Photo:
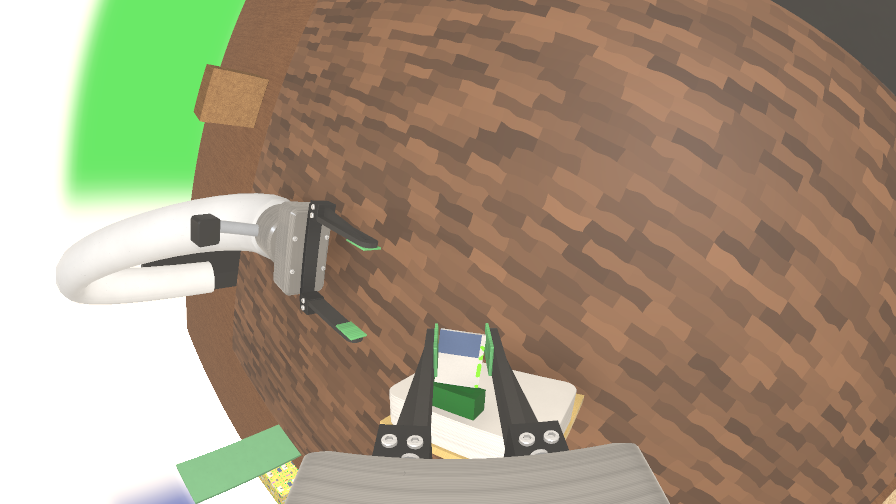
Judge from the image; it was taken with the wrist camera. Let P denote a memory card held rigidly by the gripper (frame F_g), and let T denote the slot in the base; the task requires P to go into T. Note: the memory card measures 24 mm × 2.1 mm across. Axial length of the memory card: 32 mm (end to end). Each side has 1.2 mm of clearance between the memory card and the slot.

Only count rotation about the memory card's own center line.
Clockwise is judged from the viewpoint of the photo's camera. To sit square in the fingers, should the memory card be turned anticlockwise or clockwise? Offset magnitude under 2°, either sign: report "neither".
Anticlockwise
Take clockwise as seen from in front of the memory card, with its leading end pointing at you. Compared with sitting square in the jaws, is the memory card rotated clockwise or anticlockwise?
Anticlockwise
